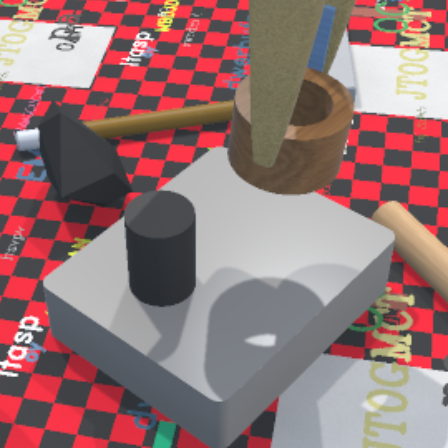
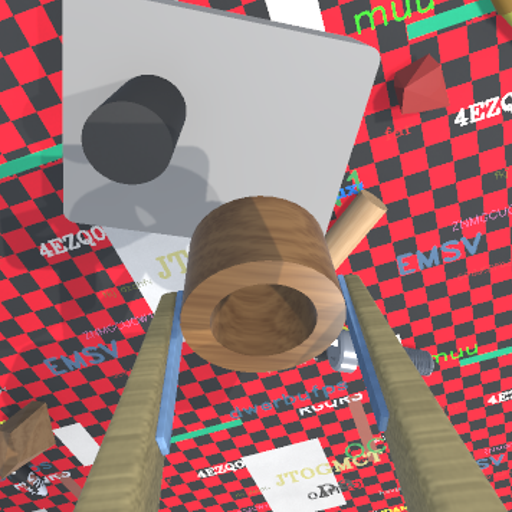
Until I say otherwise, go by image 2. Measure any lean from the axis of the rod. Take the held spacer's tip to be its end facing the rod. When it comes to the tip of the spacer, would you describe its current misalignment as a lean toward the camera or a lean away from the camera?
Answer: Toward
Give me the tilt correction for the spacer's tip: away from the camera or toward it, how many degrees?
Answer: Away from the camera, 5.1°
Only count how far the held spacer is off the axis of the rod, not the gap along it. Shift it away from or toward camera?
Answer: Toward
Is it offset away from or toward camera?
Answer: Away
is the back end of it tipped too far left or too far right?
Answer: right
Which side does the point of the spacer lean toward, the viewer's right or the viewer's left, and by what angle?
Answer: The viewer's left, 1.7°
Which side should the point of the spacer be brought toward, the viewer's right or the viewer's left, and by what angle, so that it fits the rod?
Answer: The viewer's right, 1.7°
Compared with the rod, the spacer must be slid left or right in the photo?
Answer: Left
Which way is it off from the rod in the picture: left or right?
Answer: Right
